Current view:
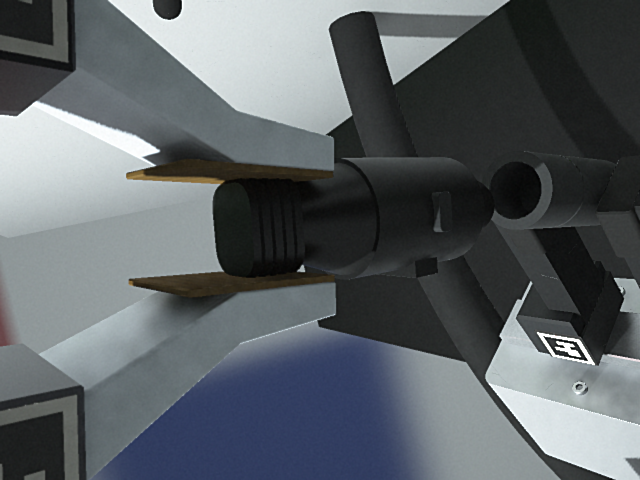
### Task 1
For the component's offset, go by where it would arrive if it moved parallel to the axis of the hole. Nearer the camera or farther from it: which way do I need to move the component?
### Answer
Nearer the camera.
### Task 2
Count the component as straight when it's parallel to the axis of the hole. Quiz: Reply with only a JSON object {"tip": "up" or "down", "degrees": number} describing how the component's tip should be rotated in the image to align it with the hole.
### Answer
{"tip": "down", "degrees": 3}
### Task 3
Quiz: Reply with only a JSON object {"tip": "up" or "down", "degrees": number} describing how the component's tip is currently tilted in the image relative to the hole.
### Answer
{"tip": "up", "degrees": 3}
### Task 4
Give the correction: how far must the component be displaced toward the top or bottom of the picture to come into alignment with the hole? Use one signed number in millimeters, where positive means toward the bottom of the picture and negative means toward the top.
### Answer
-4 mm
